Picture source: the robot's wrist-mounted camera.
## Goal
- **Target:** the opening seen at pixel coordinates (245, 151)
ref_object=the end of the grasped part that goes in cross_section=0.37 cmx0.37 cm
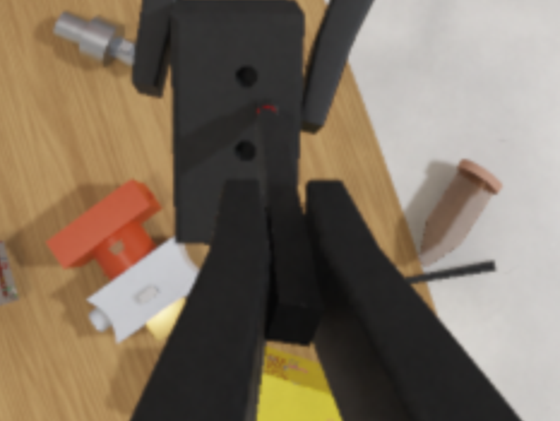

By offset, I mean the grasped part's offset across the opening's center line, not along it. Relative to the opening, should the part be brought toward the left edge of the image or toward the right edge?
It should be brought toward the left edge.
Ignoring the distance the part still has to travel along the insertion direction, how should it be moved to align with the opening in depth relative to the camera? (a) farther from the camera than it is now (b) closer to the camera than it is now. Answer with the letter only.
a
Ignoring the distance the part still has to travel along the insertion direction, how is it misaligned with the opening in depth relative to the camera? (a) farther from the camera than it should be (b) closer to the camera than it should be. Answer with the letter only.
b
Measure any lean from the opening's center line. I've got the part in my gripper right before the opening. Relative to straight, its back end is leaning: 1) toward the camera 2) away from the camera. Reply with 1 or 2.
2
